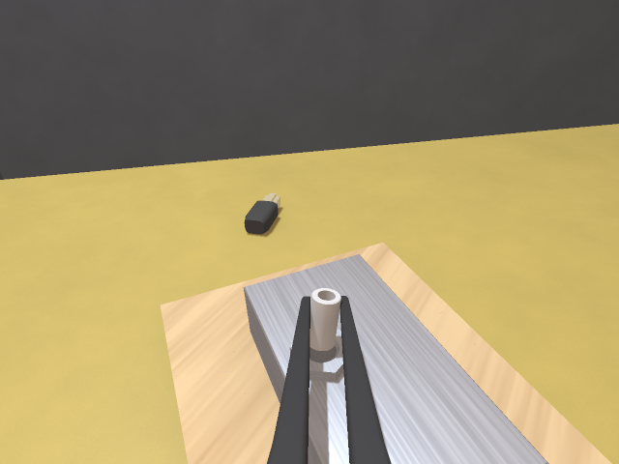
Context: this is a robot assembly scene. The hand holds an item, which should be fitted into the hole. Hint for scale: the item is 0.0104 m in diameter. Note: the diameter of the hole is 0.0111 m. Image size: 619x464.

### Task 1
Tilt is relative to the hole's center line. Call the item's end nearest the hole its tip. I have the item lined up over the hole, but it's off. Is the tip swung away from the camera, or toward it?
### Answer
Toward the camera.

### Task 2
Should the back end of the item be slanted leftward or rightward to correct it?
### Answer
It should be slanted leftward.

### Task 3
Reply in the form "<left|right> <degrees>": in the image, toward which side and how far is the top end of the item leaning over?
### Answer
right 7
